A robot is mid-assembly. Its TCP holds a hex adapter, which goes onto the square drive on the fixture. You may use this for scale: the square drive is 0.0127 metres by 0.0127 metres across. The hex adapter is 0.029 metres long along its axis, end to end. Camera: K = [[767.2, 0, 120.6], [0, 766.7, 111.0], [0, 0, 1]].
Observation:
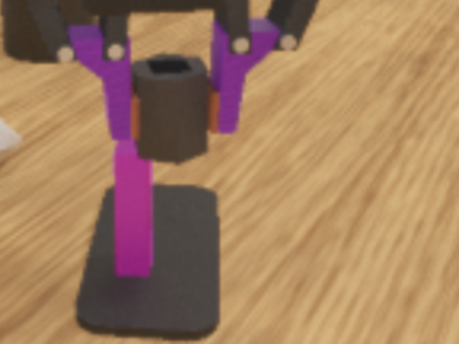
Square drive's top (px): (133, 146)
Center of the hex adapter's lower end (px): (170, 147)
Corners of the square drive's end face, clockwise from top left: (117, 138), (152, 139), (150, 155), (113, 154)
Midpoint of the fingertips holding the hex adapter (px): (170, 127)
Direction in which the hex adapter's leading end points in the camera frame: [0.04, 0.92, 0.40]
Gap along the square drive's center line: 3.9 mm
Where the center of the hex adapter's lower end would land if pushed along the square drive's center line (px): (170, 157)
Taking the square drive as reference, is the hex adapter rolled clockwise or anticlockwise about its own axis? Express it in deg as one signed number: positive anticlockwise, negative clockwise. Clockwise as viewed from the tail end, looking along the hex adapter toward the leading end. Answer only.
14
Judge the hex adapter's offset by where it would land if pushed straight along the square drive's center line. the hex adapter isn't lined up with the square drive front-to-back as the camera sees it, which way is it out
forward, toward the camera
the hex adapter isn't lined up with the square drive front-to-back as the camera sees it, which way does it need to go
back, away from the camera
